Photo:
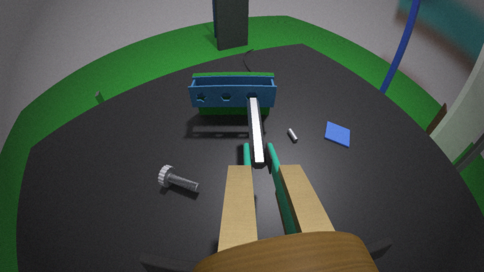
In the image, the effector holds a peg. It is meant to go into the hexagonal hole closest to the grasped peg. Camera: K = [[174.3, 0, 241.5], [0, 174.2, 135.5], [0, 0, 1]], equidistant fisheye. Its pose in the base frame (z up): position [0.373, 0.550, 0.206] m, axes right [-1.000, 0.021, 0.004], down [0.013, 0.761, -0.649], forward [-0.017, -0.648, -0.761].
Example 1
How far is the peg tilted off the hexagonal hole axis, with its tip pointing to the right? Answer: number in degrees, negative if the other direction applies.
-1

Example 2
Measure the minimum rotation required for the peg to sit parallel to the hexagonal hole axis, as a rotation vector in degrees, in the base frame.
[2, 0, -2]

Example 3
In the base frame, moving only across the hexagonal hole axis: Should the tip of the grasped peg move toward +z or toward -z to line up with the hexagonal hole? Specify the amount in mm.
-z, 5 mm

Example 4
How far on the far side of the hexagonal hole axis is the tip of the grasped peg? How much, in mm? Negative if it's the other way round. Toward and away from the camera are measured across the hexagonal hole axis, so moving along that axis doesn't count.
-5

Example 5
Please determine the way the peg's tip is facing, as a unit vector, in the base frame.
[0.00, -1.00, 0.03]
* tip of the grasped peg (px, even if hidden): (252, 101)
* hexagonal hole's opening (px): (251, 96)
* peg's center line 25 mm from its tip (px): (254, 114)
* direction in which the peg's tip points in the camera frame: [-0.03, -0.78, 0.63]
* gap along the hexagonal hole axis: 17 mm
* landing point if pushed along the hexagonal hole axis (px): (252, 93)
